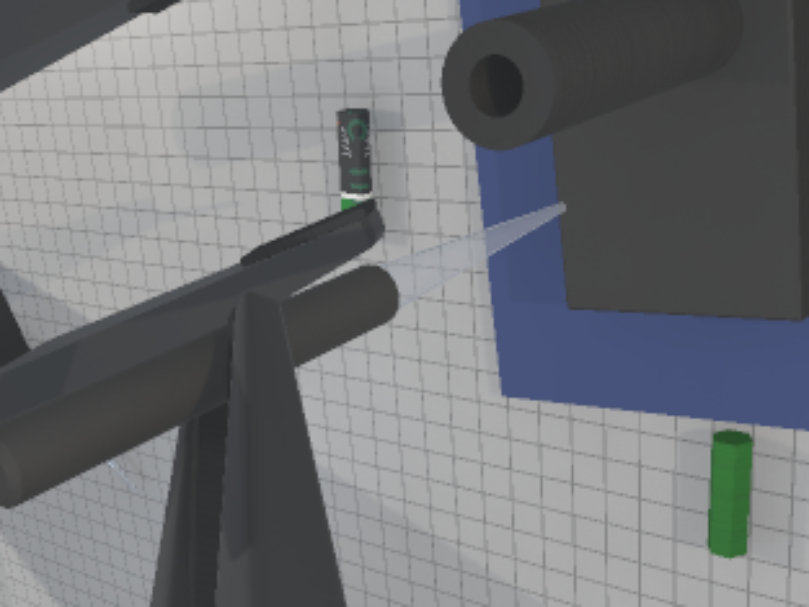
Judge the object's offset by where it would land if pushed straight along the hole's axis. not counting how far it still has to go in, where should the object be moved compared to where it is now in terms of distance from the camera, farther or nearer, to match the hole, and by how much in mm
farther, 4.6 mm
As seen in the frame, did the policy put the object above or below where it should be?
Below
